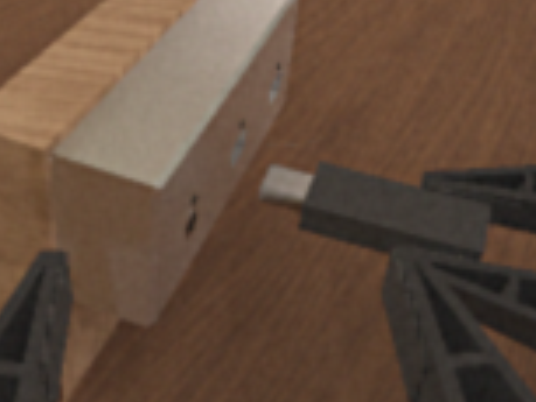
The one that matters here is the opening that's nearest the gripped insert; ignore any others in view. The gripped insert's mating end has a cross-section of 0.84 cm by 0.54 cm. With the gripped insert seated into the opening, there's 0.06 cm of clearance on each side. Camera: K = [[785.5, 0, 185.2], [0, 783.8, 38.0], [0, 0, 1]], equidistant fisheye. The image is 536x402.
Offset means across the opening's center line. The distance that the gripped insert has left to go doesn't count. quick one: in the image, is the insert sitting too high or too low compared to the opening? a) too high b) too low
b
